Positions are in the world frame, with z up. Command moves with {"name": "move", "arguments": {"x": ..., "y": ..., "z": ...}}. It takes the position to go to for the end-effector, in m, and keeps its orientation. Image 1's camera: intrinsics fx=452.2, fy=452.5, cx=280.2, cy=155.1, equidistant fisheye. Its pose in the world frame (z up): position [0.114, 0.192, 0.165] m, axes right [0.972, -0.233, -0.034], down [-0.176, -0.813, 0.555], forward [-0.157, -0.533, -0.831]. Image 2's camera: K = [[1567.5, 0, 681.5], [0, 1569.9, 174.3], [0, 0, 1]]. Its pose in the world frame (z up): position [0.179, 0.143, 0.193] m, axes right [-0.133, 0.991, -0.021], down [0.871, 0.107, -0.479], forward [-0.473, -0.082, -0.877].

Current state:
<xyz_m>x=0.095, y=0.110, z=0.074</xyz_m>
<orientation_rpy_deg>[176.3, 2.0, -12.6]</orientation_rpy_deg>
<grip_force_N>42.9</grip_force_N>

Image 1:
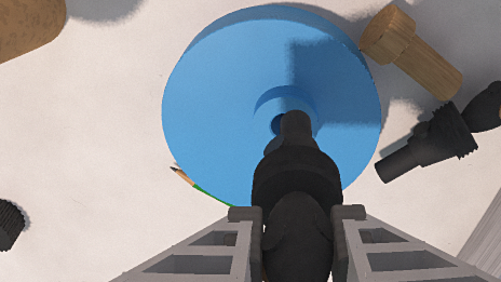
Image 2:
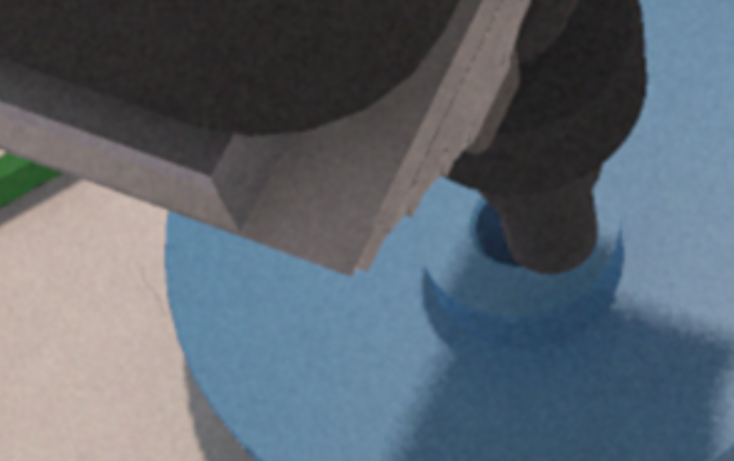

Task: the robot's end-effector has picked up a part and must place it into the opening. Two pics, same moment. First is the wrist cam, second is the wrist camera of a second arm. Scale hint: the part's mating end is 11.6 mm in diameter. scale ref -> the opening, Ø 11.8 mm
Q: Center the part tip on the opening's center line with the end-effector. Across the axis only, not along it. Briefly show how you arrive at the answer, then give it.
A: Now at x=0.095, y=0.110, z=0.074
Move by x=-0.006, y=-0.007, z=0.000
x: 0.095 - 0.006 = 0.089
y: 0.110 - 0.007 = 0.103
z: 0.074 + 0.000 = 0.074
So: {"name": "move", "arguments": {"x": 0.089, "y": 0.103, "z": 0.074}}
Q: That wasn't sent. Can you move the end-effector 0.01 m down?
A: {"name": "move", "arguments": {"x": 0.095, "y": 0.110, "z": 0.064}}
